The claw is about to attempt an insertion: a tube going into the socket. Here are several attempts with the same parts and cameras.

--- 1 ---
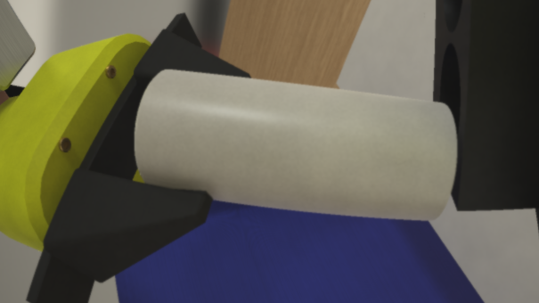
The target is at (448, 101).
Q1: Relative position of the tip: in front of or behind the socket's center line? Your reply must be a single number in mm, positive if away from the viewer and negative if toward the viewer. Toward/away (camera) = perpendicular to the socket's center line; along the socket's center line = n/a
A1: -1.6
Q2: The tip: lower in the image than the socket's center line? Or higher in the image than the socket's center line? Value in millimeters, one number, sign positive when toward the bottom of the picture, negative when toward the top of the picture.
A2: 19.7

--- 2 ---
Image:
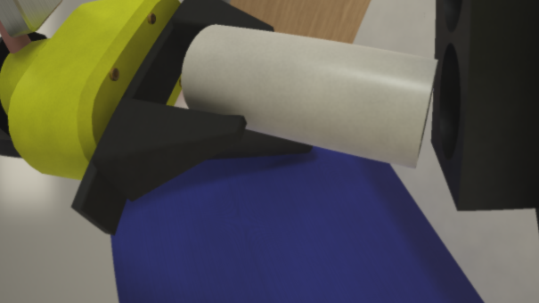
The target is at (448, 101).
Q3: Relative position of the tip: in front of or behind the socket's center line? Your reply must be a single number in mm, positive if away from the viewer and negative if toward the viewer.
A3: 6.0
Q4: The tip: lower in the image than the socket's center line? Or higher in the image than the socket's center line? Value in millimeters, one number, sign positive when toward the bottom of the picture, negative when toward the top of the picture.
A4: 4.5

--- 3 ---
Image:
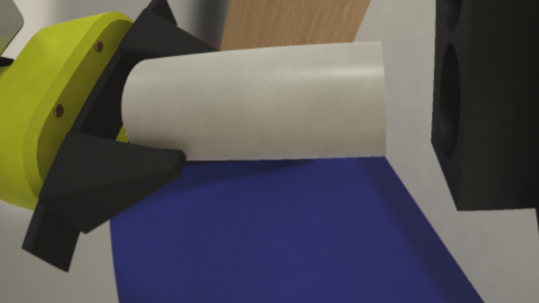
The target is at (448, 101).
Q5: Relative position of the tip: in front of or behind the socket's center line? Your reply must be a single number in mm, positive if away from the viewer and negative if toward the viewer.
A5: 3.2
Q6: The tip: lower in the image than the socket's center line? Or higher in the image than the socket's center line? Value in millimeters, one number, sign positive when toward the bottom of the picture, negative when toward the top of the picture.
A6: -0.6

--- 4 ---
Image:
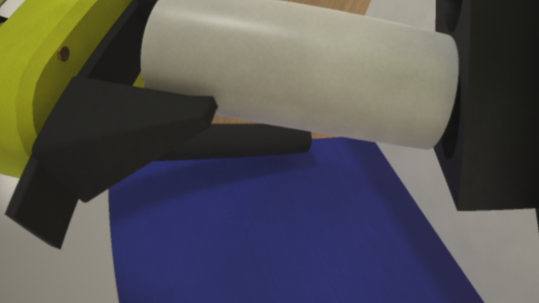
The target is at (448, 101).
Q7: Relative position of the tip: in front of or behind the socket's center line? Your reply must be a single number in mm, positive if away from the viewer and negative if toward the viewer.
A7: -0.6
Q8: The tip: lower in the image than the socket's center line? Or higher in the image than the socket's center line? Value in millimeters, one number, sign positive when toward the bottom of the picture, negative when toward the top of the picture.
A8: -3.1

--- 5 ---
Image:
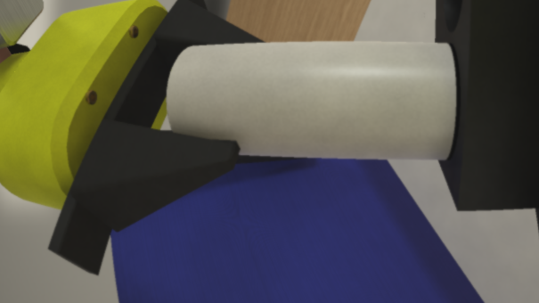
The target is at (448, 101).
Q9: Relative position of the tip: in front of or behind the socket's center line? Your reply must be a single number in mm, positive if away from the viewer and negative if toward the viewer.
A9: 0.0
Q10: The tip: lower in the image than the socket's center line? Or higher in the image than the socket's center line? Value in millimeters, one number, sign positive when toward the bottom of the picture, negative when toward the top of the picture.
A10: 0.0

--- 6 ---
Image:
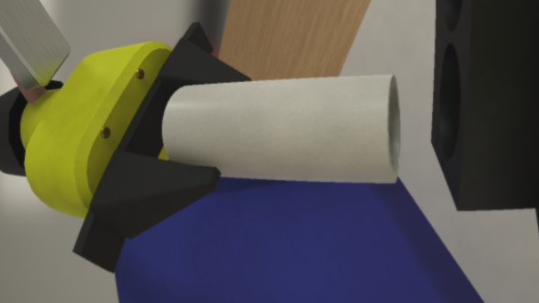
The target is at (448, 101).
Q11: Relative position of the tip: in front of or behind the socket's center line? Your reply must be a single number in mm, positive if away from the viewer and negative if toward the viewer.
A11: 10.0
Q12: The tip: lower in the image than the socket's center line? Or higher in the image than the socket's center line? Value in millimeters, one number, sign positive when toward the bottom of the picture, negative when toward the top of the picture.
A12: 9.7

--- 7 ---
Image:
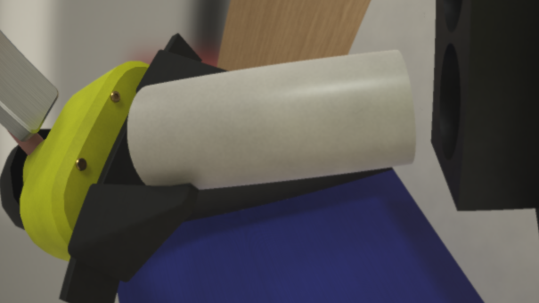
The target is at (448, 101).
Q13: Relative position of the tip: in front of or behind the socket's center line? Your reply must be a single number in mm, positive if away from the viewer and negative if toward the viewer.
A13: 2.1
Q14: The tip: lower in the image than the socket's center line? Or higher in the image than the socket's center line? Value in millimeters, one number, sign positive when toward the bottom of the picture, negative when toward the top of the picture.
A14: 2.1

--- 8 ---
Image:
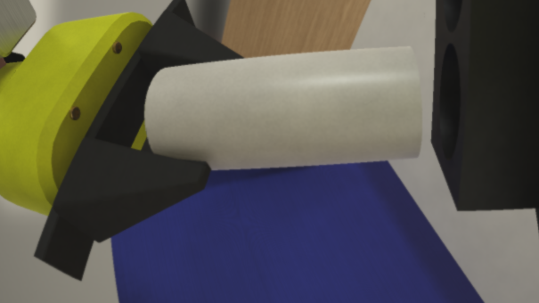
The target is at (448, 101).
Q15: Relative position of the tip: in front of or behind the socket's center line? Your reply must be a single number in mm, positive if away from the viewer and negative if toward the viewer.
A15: 5.8
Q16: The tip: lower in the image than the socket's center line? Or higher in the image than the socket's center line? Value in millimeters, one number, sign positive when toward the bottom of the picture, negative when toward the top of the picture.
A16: 0.5
